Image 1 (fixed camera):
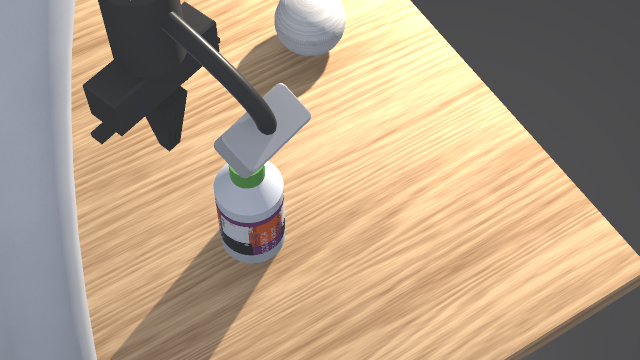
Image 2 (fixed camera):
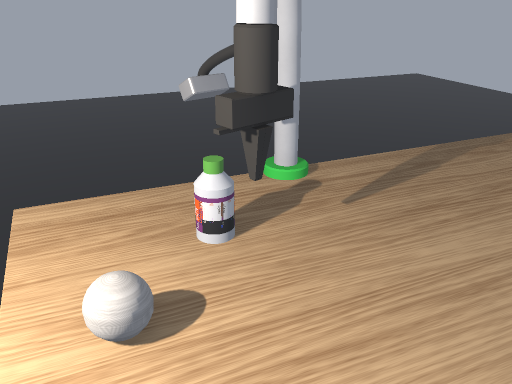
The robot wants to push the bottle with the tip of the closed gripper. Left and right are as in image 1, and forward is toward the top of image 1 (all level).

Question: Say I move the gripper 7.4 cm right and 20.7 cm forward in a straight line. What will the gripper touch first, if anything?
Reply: Nothing
